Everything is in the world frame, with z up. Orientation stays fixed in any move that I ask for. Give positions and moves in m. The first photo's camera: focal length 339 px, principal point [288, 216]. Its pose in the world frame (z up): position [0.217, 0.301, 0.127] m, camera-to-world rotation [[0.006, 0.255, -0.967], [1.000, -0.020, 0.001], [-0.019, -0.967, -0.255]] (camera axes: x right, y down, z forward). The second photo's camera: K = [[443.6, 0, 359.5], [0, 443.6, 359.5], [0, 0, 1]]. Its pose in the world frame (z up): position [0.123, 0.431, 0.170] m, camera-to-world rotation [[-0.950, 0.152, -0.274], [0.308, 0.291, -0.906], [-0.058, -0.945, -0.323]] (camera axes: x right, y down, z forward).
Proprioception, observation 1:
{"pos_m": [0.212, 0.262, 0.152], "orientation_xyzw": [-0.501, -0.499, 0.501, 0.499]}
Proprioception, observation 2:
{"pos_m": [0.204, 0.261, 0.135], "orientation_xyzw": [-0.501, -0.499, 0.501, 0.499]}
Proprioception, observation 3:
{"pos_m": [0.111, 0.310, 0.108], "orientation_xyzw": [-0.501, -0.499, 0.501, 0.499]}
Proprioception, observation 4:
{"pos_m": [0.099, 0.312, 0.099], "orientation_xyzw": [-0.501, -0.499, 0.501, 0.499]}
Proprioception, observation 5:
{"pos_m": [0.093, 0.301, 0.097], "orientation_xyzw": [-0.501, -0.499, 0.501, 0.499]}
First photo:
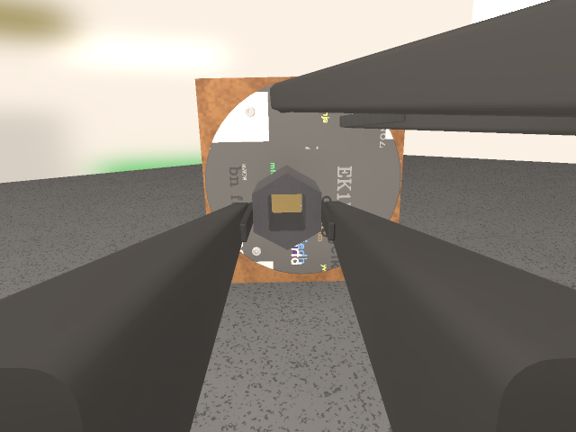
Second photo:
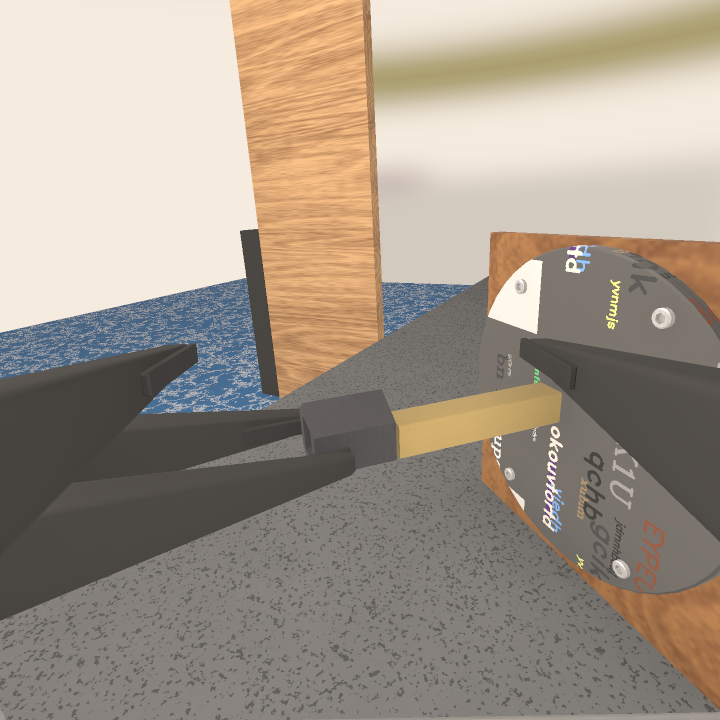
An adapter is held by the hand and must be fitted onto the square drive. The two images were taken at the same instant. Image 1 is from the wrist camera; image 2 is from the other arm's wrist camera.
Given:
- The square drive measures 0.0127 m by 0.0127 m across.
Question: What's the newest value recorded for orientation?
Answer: [-0.501, -0.499, 0.501, 0.499]
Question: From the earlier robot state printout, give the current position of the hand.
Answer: [0.093, 0.301, 0.097]
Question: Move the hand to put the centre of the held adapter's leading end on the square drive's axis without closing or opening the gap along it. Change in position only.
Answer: [0.000, 0.000, -0.005]
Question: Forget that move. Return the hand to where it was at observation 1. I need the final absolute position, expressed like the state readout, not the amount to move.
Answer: [0.212, 0.262, 0.152]
